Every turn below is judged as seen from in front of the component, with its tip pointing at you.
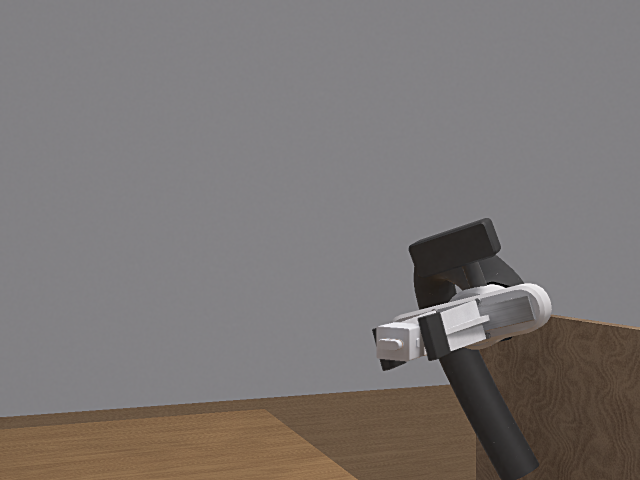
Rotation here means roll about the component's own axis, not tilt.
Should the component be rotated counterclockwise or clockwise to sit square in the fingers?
counterclockwise
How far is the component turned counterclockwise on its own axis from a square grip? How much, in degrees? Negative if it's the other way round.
-16
